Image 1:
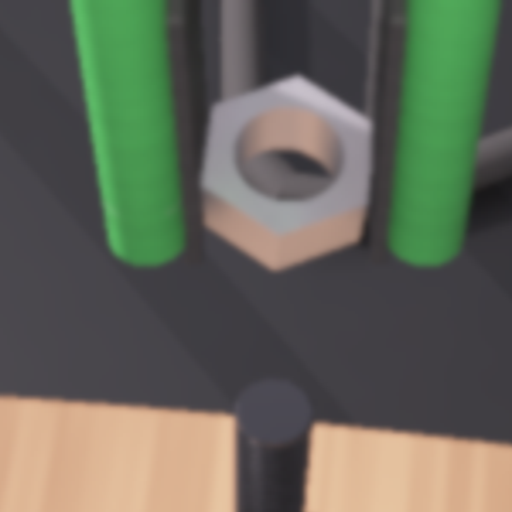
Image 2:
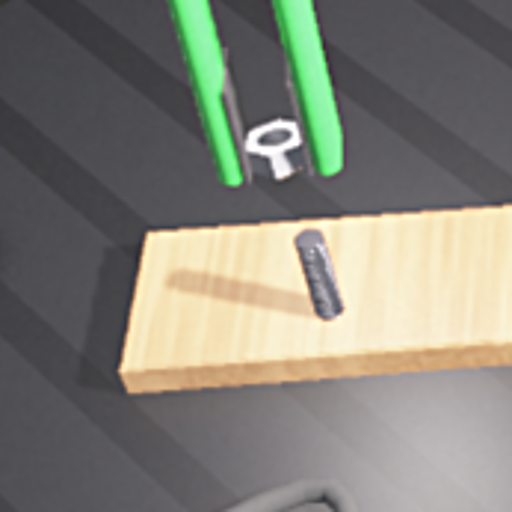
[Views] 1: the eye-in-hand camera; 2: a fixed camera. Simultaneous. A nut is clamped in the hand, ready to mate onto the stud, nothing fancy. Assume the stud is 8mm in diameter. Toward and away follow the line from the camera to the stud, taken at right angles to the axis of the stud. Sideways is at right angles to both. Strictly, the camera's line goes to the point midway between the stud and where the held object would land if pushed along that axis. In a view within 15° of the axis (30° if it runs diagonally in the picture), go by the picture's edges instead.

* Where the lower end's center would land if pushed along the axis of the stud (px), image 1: (275, 377)
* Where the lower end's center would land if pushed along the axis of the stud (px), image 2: (308, 249)
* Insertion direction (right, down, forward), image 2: [0.03, 0.67, 0.74]
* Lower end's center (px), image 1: (284, 193)
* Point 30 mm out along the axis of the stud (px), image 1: (283, 225)
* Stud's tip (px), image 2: (308, 237)
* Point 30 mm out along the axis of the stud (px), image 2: (281, 148)
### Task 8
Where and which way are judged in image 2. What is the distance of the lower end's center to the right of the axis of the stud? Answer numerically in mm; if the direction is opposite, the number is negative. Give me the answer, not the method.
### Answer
-1
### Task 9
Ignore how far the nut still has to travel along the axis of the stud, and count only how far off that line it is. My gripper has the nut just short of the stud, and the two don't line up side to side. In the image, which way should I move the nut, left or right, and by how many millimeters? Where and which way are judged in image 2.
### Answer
Right, 1 mm
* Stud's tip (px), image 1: (274, 411)
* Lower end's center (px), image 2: (281, 161)
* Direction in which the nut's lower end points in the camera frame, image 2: [0.09, 0.79, 0.61]
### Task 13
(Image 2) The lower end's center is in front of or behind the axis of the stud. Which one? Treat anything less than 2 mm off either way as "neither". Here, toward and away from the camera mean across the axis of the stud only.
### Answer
In front
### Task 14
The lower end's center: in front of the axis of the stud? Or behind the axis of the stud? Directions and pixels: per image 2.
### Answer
In front
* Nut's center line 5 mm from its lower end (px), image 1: (287, 164)
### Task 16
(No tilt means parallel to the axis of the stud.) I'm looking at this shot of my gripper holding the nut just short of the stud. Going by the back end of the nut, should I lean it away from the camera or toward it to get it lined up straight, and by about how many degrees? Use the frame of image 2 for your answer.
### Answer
Toward the camera, 10.8°
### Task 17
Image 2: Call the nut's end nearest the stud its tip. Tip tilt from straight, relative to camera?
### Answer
10.8° toward the camera.
